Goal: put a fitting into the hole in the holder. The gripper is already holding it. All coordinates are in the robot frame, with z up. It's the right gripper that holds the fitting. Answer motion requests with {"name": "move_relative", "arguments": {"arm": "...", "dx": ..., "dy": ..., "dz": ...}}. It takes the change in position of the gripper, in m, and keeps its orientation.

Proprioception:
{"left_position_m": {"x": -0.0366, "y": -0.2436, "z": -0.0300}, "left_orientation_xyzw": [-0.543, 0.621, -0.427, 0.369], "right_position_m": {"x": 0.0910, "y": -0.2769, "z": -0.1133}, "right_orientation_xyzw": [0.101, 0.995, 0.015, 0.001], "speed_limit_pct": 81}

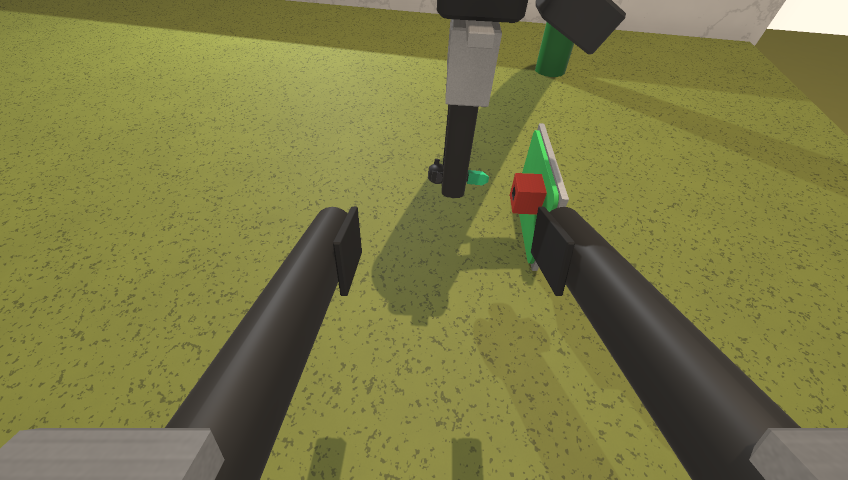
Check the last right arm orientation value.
[0.101, 0.995, 0.015, 0.001]
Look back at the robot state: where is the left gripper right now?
{"x": -0.0366, "y": -0.2436, "z": -0.0300}
